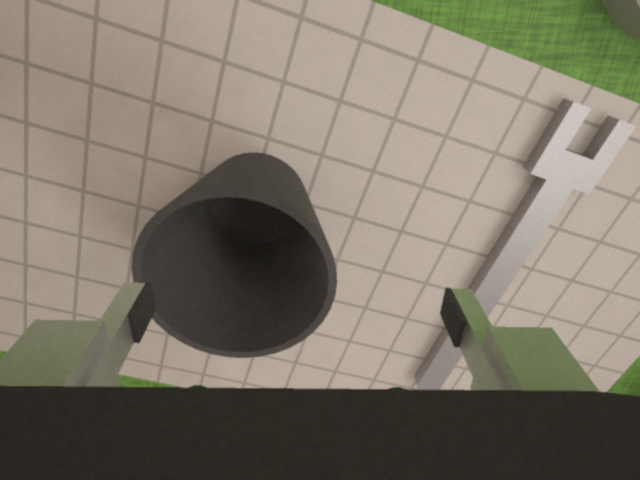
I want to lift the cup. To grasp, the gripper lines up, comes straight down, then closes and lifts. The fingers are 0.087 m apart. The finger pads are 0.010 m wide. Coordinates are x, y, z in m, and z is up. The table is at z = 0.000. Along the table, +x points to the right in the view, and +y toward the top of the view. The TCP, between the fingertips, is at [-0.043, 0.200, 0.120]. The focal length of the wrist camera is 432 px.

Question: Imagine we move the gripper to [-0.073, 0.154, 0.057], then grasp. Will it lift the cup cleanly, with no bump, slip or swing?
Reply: Yes

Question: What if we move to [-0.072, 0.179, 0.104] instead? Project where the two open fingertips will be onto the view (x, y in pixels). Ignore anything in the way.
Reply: [94, 318] and [340, 321]

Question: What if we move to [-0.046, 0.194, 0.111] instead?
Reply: [157, 293] and [422, 297]

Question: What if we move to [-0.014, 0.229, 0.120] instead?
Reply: [242, 205] and [559, 213]

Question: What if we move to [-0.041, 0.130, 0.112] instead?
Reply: [196, 427] and [415, 428]
